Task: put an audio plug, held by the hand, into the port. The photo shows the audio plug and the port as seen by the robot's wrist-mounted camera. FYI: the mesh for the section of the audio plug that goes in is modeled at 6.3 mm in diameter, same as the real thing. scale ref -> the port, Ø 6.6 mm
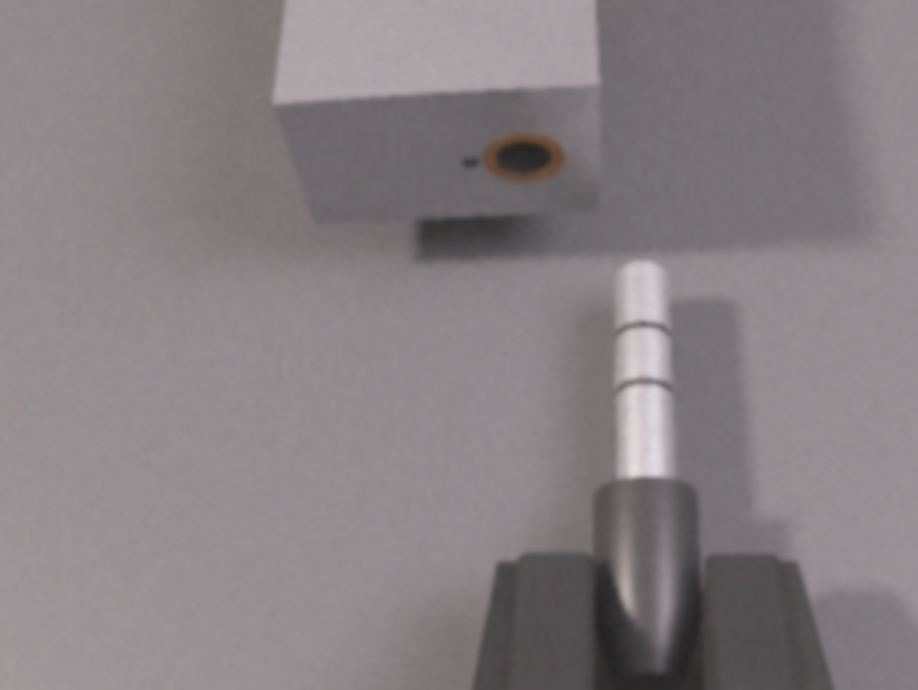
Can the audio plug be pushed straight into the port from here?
Not yet. Tilt the audio plug's rear end 2° to the right, pivoting on its tip. Move the audio plug 13 mm to the left and 15 mm nearer to the camera. Then push it straight in.
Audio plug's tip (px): (641, 270)
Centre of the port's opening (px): (523, 157)
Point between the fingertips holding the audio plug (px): (646, 601)
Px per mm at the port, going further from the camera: 5.2
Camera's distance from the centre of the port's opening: 15.0 cm
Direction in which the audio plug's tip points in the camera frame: [0.01, -0.92, 0.39]
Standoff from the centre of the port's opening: 7 mm
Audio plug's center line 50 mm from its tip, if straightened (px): (665, 674)
